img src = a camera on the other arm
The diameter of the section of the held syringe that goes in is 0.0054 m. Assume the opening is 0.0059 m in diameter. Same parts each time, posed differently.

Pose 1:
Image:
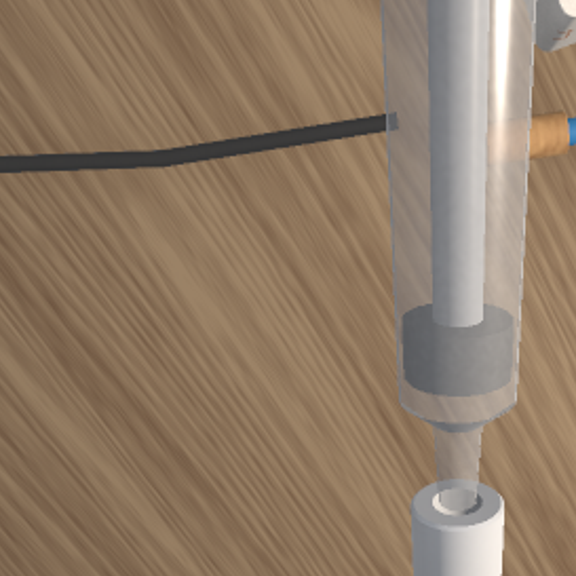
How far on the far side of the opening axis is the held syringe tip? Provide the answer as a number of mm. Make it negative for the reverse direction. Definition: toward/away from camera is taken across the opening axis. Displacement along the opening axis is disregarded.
0.0

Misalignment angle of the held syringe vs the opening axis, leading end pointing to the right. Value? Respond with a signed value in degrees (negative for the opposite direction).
0

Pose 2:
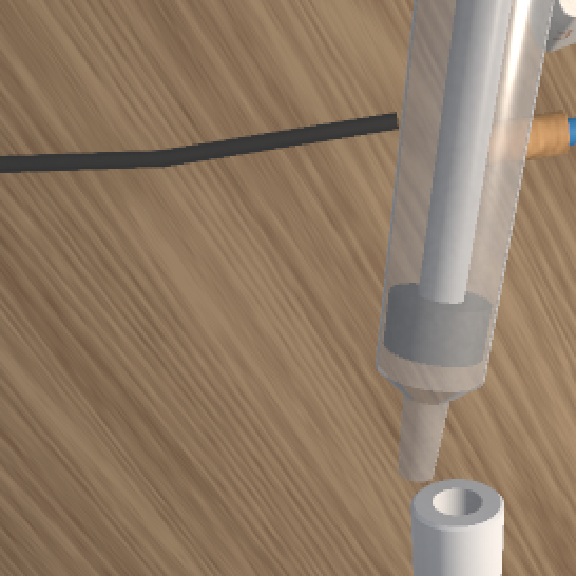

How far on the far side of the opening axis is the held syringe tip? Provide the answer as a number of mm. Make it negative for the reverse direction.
5.7

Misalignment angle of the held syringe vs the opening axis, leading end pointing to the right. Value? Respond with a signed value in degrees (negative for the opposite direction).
-9

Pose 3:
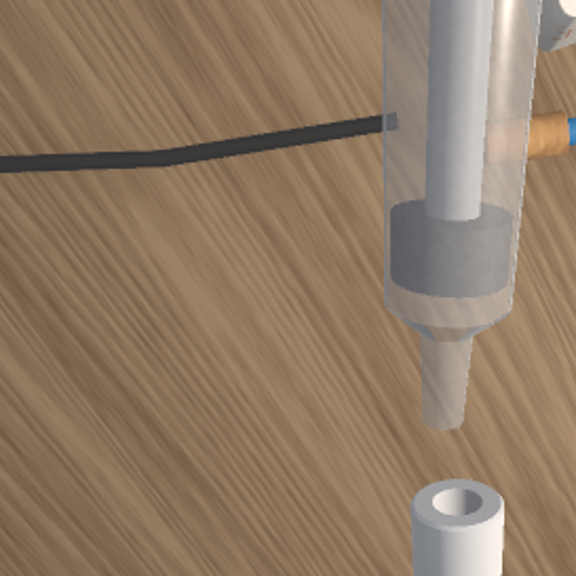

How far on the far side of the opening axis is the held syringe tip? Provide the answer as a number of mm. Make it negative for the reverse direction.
0.4

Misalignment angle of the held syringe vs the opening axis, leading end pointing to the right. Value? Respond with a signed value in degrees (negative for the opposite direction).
-3

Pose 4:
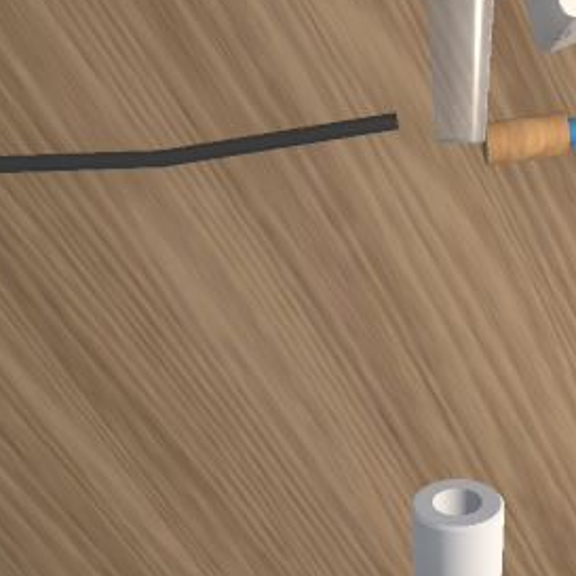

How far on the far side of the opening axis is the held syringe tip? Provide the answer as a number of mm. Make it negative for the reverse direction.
-0.1

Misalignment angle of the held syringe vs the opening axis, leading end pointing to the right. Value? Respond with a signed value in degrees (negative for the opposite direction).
0

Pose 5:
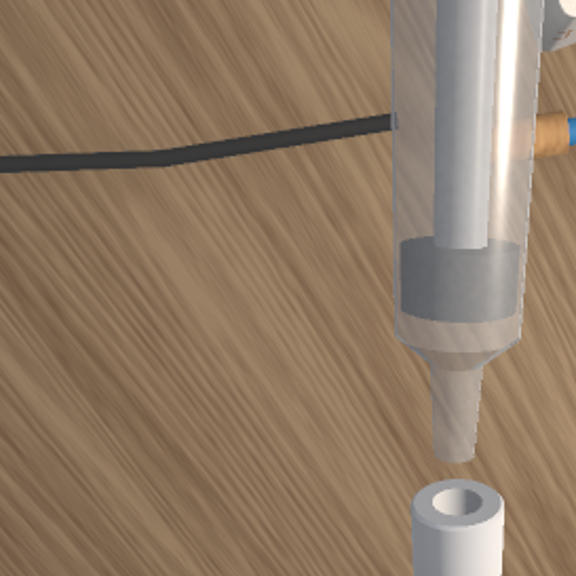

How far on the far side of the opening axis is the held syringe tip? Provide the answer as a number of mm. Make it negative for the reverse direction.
-2.3

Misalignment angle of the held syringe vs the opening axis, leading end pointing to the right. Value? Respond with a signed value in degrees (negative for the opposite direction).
-2

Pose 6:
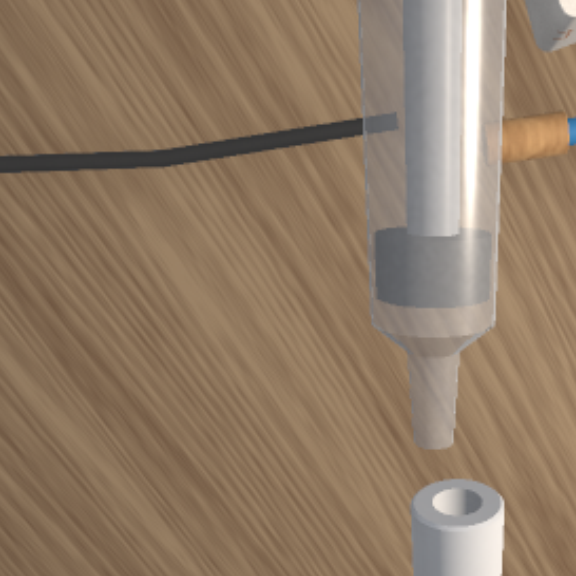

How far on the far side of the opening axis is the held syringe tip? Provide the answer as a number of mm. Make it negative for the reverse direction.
-0.5

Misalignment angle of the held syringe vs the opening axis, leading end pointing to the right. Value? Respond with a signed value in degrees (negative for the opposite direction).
-1

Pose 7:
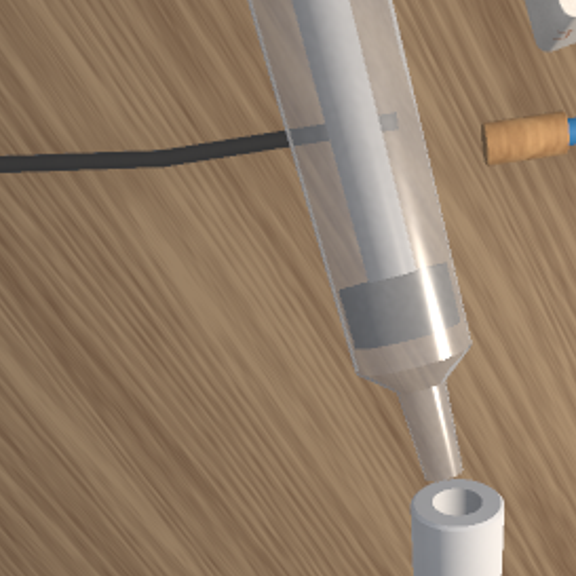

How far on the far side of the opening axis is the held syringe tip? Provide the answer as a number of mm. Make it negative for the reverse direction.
-1.4

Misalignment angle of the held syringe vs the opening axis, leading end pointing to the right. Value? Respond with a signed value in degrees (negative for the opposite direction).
14

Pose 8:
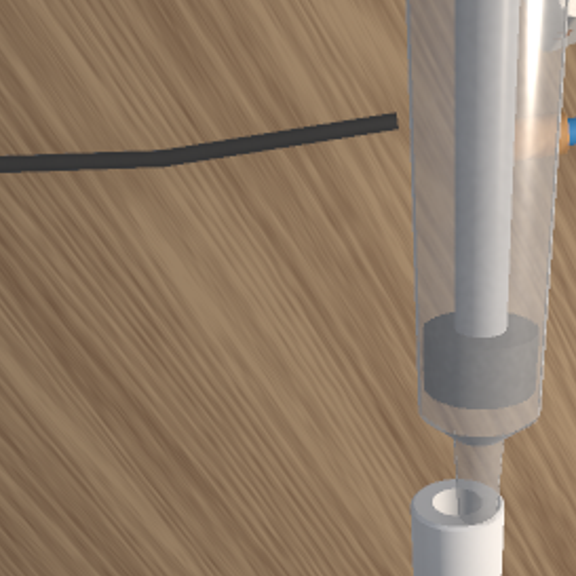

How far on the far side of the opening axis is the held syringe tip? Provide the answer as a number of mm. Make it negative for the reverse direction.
-2.9

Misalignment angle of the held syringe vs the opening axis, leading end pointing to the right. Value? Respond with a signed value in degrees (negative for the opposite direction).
0
